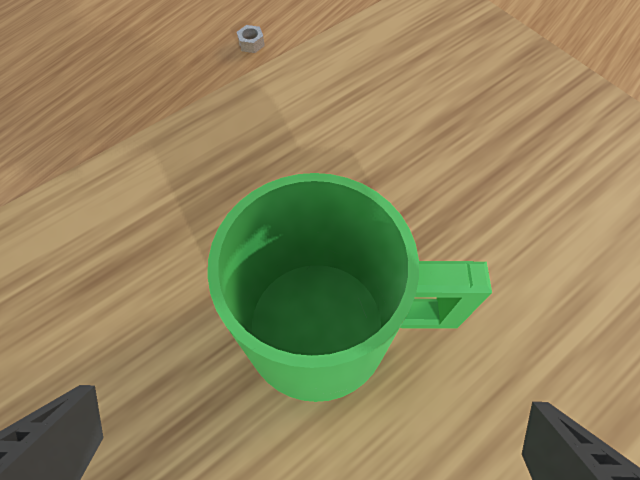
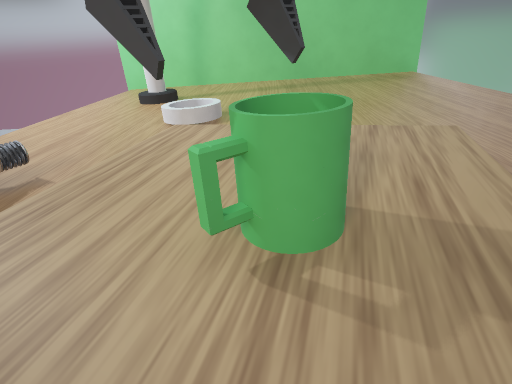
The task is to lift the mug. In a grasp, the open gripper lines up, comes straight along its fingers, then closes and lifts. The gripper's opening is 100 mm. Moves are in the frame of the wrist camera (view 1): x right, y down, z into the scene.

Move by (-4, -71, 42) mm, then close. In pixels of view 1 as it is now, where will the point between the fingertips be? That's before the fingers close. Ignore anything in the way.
(301, 152)

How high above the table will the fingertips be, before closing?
94 mm

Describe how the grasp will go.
The fingers miss it, and close on air.

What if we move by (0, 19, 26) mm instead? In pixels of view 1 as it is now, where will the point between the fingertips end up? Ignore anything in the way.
(312, 447)

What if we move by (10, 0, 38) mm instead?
(344, 371)

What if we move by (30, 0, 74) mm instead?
(390, 345)

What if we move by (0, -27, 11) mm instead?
(311, 299)

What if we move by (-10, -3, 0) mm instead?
(265, 406)

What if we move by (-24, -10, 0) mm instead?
(207, 379)
